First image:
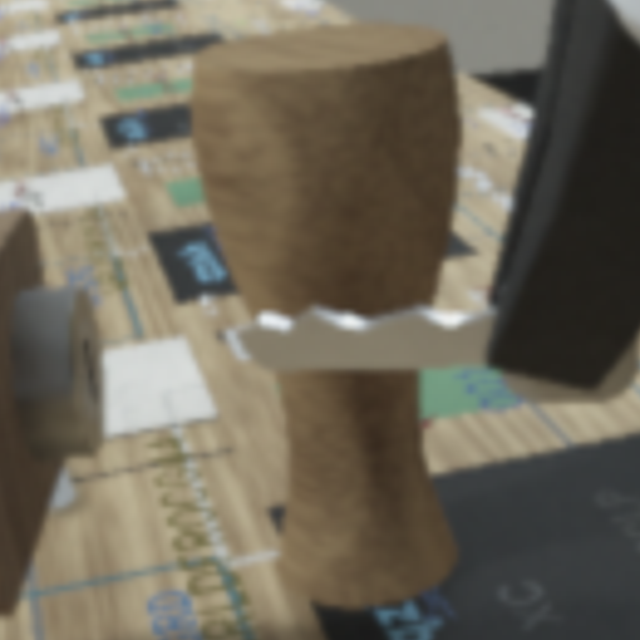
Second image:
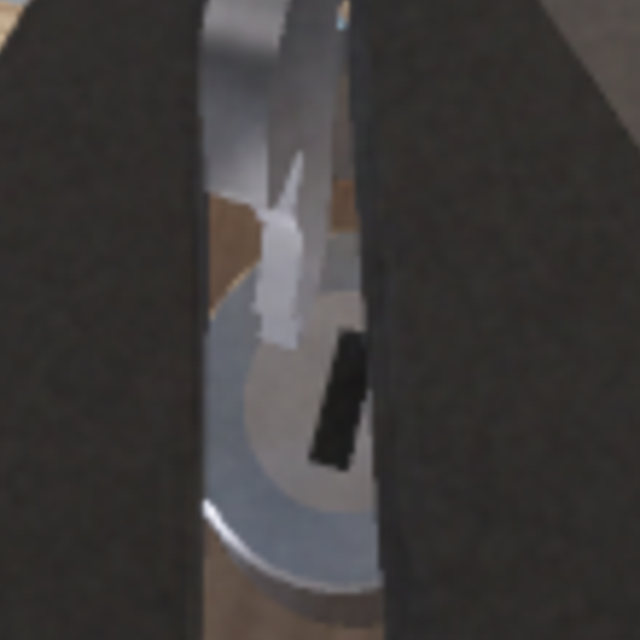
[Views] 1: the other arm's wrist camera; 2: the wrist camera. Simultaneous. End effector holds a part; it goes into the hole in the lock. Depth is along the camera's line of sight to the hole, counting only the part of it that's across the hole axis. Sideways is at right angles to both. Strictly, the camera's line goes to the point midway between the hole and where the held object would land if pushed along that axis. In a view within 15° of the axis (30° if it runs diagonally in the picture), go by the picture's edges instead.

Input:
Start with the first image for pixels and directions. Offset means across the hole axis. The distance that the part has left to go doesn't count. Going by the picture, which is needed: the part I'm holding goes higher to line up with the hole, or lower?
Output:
lower

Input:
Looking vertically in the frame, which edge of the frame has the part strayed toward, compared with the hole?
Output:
The top edge

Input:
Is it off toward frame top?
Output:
Yes

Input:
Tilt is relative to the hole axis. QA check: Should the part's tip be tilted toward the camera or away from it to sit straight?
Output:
The tip should be tilted 8° toward the camera.

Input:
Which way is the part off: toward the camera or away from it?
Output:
Toward the camera, 0.9 mm.

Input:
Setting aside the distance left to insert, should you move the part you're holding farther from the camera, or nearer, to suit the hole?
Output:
Farther

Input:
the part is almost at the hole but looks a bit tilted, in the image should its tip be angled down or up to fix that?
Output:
its tip should be angled down.

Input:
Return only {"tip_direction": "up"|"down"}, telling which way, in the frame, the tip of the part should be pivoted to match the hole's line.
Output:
{"tip_direction": "down"}

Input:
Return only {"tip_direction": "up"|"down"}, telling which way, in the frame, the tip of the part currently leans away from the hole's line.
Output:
{"tip_direction": "up"}
